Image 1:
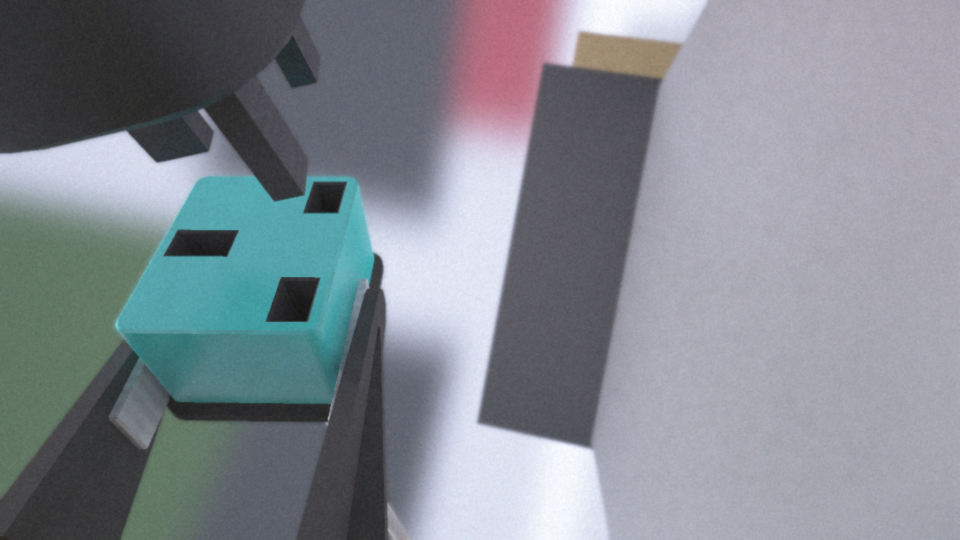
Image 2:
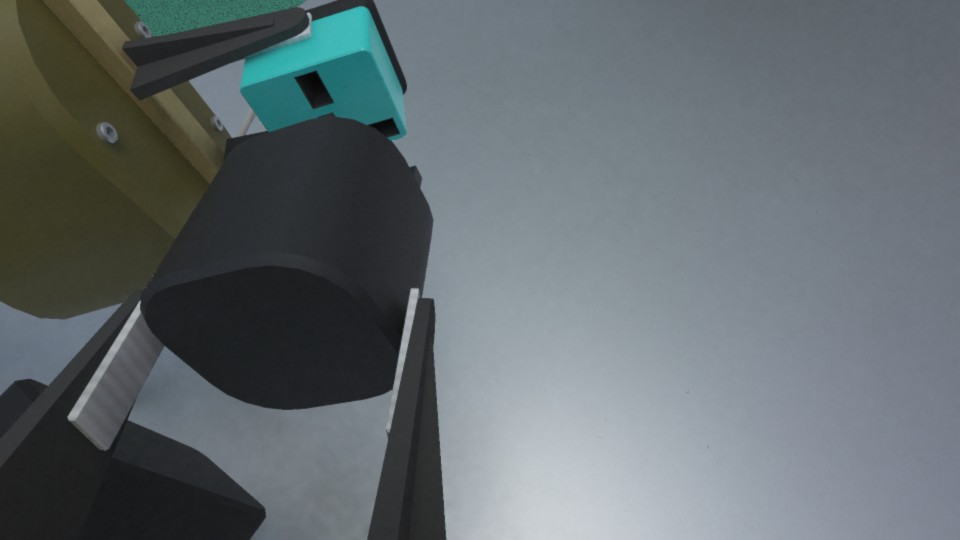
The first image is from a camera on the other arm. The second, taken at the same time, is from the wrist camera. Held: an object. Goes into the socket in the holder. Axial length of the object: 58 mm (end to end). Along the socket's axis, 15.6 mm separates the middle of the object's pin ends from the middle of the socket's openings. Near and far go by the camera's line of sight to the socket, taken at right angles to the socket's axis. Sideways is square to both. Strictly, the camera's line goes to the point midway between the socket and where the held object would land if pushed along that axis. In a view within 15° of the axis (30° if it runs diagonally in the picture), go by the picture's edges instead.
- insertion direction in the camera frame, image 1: [0.01, 0.67, 0.74]
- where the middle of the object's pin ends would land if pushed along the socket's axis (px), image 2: [349, 113]
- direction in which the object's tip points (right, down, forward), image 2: [0.04, -0.71, 0.70]
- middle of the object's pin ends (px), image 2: [350, 154]
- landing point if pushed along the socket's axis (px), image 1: [269, 220]
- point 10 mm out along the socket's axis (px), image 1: [227, 192]
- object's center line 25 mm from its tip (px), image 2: [325, 221]

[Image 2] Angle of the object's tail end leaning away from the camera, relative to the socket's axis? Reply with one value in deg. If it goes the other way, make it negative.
-6

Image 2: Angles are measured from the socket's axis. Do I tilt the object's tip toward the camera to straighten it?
Yes.

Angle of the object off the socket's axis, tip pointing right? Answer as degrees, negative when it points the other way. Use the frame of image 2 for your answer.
12

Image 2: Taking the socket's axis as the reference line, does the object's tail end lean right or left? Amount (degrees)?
12° left
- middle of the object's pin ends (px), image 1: [237, 138]

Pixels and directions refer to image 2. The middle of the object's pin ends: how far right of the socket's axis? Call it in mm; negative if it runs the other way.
5.3
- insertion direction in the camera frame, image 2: [-0.15, -0.80, 0.59]
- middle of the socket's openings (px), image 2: [328, 114]
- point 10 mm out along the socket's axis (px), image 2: [327, 139]
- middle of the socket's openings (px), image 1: [250, 243]

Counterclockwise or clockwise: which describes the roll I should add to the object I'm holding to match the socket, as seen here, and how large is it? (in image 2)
Clockwise, 6°.
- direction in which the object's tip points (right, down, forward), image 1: [0.19, 0.54, 0.82]

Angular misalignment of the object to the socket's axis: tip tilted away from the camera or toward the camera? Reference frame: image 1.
away

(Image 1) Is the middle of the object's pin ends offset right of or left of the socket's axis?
right

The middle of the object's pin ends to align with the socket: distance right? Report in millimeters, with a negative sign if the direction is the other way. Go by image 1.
-3.9
